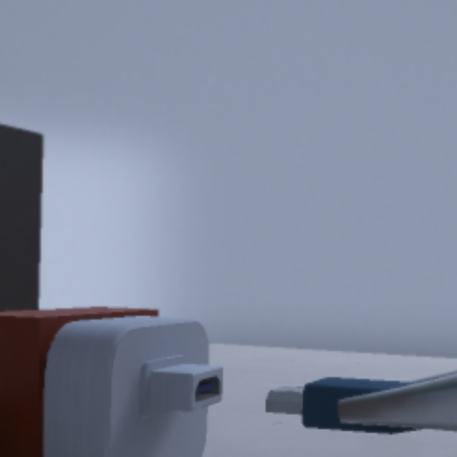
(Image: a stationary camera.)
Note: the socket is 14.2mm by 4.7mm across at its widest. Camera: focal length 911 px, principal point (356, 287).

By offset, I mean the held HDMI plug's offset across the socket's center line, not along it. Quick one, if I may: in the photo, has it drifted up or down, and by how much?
Down, 1.3 mm
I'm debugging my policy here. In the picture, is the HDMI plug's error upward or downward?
Downward
